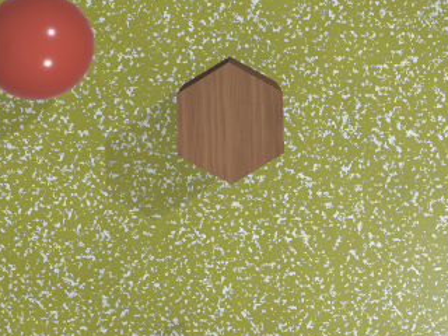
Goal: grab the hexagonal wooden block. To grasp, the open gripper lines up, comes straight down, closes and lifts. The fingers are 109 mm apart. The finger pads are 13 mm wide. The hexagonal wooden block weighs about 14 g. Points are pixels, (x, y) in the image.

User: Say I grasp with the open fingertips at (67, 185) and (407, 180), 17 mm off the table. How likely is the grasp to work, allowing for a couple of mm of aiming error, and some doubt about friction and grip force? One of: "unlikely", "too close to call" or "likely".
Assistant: unlikely
